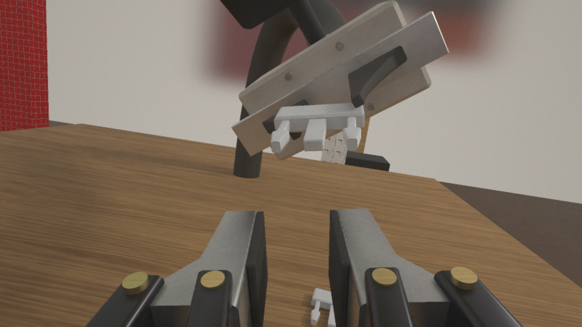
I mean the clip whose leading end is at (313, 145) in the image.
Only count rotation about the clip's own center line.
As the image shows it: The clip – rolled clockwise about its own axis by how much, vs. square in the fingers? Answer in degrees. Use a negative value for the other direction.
25
